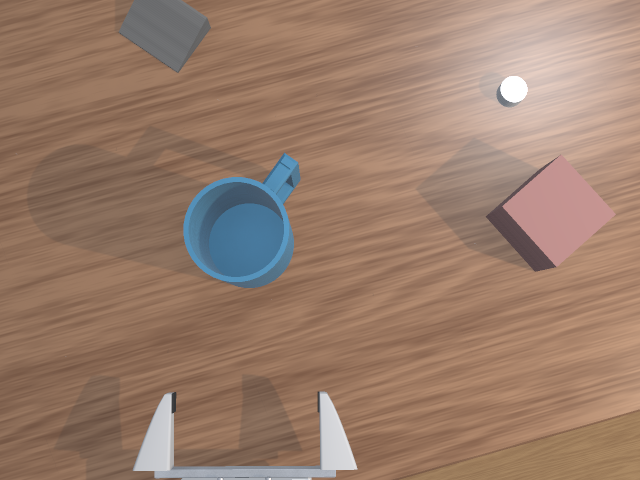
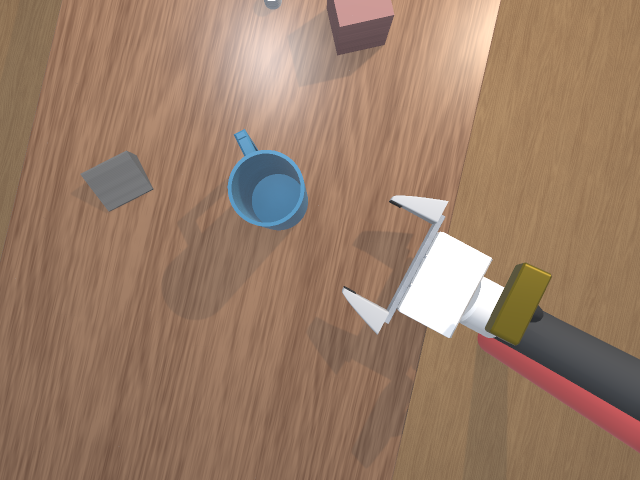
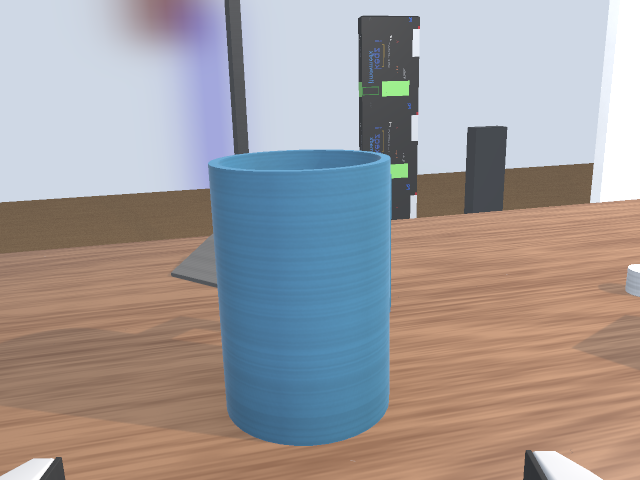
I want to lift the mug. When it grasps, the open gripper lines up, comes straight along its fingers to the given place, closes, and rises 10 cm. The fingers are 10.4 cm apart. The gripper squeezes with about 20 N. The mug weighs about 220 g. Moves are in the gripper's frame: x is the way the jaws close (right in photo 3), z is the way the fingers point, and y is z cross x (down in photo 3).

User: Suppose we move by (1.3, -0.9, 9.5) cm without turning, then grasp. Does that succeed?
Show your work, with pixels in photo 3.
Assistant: Open fingertips: (206, 295) and (476, 290)
Their height above the table: 5.5 cm
Way in: clear.
The fingers overlap it by 1.7 cm from their tips.
They meet a corner or a slope.
That's too steep for friction to hold.
Answer: No
